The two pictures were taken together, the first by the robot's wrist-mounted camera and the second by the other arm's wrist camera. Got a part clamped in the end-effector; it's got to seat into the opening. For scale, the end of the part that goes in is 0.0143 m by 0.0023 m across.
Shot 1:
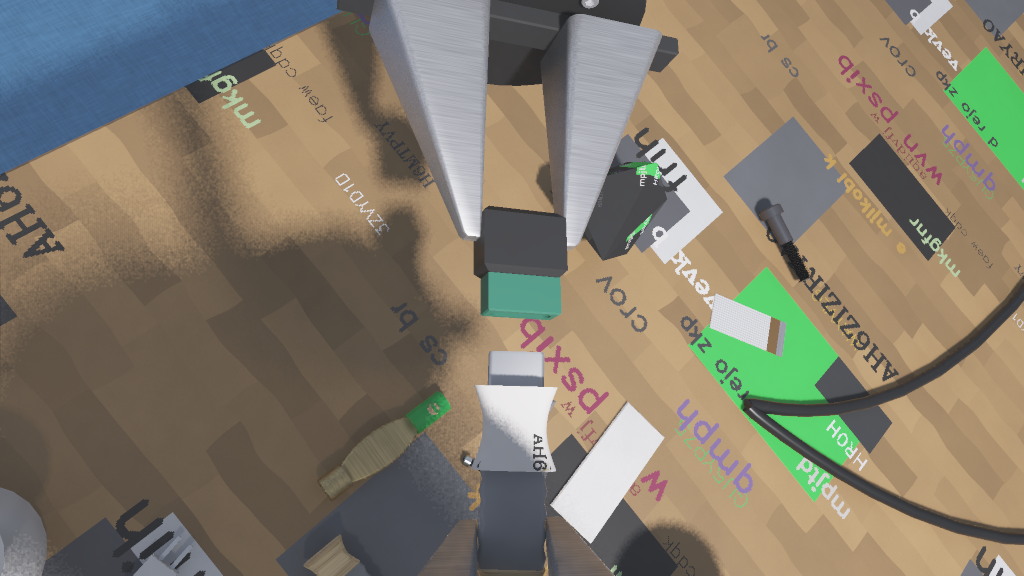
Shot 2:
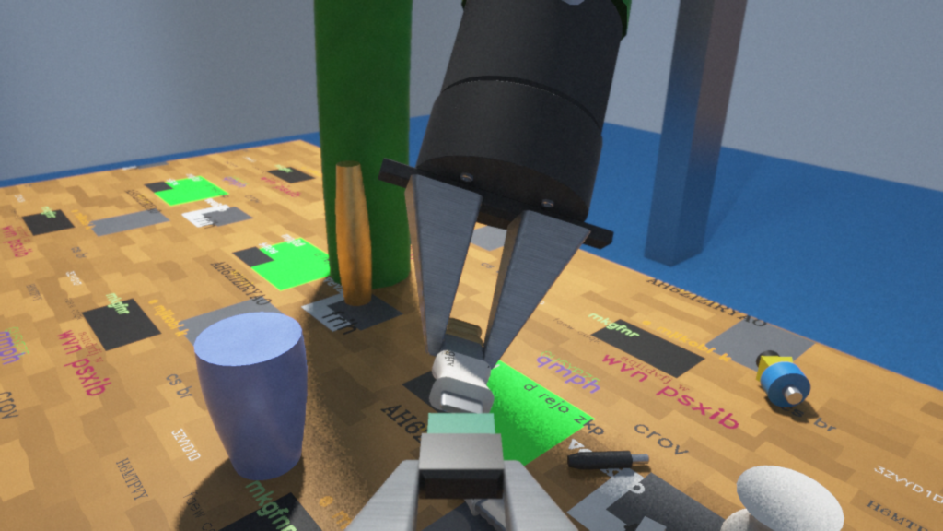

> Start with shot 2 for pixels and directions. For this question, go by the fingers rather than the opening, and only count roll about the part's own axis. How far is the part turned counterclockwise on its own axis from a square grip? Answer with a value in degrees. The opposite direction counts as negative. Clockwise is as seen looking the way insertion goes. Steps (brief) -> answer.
Across its leading end, its midline runs from (442, 406) to (481, 417)
Square in the fingers, that would run from (441, 406) to (481, 417)
So it's rolled about 0°
Final answer: 0
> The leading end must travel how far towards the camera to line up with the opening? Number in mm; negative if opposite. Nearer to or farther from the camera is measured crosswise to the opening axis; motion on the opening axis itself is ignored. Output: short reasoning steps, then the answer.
Shot 2: leading end at (461, 412), opening at (460, 422)
Shot 1: leading end at (516, 351), opening at (520, 315)
Let g be the gap along the axis, d the offset away from shot 2's camera, and s the offset to the right in shot 2
s ≈ 0.3 mm
In shot 2 it looks 3.3 mm out along the axis: 0.61 g - 0.79 d = 3.3
In shot 1 it looks 9.2 mm out along the axis: 0.97 g + 0.21 d - 0.08 s = 9.2
Solving: g = 8.9 mm, d = 2.7 mm
Final answer: 2.7
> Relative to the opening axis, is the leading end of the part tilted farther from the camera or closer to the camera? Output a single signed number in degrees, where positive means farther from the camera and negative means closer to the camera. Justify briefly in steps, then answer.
Leading end at (461, 412)
50 mm back along its center line: (461, 346)
If it were straight, that would be at (461, 333)
The difference has a component of 13.1 px farther from the camera
At about 2.21 px/mm, that's 13.1 / 2.21 = 5.9 mm
Its back end leans asin(5.9 / 50) = 7° that way, so its leading end points closer to the camera
Final answer: -7
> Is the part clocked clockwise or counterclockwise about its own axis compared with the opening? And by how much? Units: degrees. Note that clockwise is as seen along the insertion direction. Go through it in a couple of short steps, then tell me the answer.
Across its leading end, its midline runs from (442, 406) to (481, 417)
Matched to the opening, that would run from (440, 411) to (482, 412)
So it's rolled about 18° counterclockwise
Final answer: counterclockwise, 18 degrees
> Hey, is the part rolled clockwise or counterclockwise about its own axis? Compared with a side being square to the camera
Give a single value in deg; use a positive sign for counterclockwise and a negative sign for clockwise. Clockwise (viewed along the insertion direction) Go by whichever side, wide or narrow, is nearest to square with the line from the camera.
19
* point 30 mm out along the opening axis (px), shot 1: (522, 435)
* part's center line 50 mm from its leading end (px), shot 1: (511, 557)
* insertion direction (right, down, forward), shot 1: [-0.01, -0.96, 0.26]
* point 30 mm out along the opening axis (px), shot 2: (460, 367)
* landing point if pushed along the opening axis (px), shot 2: (461, 429)
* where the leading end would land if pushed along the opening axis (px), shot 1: (516, 317)
